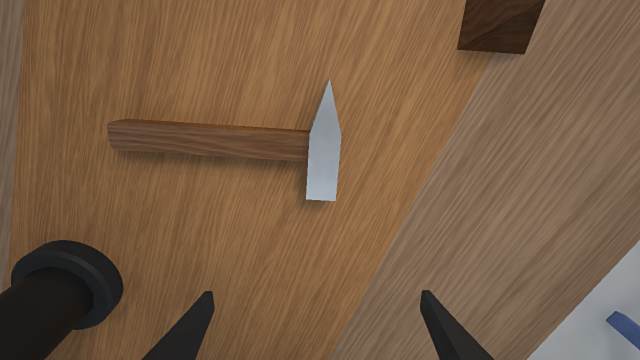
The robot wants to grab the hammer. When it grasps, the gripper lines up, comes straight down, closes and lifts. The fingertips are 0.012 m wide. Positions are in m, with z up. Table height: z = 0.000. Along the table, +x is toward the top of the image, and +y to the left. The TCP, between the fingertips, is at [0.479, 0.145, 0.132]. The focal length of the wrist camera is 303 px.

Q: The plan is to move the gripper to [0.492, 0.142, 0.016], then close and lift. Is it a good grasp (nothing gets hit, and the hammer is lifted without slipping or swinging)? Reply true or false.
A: true

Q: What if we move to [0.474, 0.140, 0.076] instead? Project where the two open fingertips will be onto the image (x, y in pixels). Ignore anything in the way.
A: [248, 245] and [399, 244]

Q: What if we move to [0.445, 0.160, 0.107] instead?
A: [208, 316] and [375, 316]
